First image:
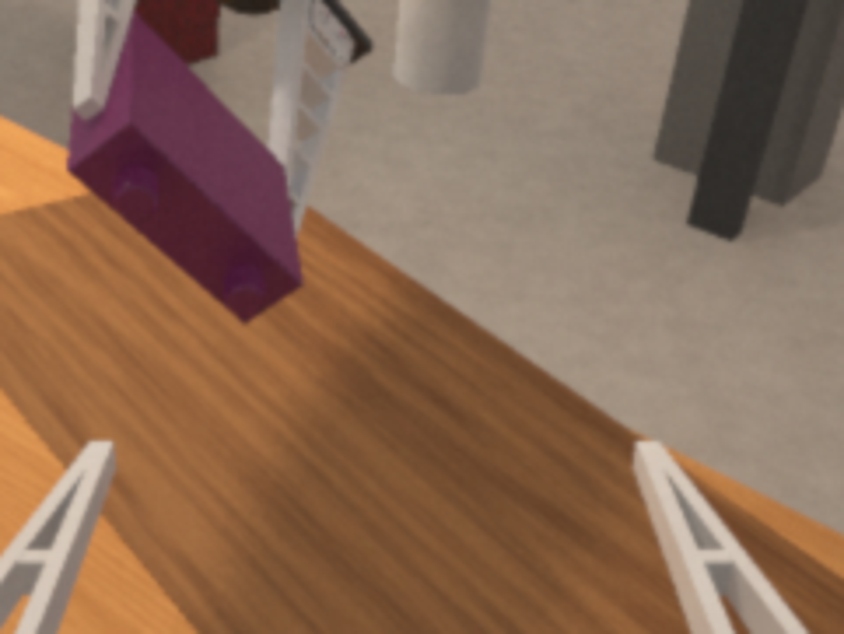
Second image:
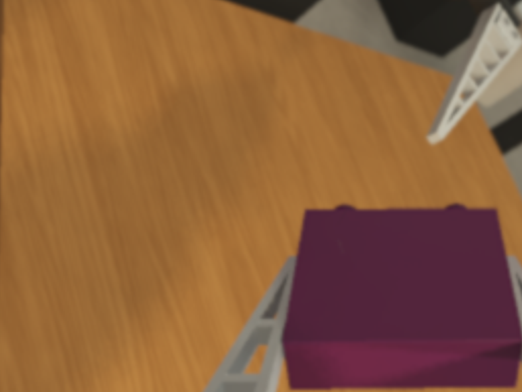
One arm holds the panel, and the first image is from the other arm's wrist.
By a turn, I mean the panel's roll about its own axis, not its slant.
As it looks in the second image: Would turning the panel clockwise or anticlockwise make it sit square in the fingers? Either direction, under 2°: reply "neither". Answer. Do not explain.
neither
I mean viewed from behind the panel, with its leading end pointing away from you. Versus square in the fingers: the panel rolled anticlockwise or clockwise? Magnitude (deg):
0°
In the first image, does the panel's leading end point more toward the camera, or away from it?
Toward
